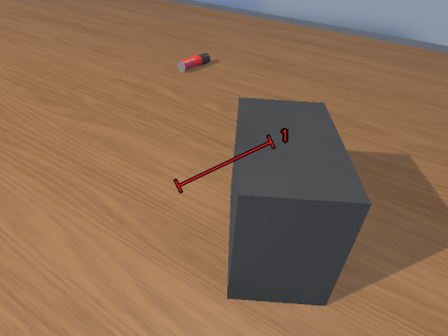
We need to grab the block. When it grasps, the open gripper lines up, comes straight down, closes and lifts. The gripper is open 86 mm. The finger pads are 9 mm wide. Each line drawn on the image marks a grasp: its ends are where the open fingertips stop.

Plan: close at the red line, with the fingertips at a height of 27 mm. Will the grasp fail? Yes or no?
Yes
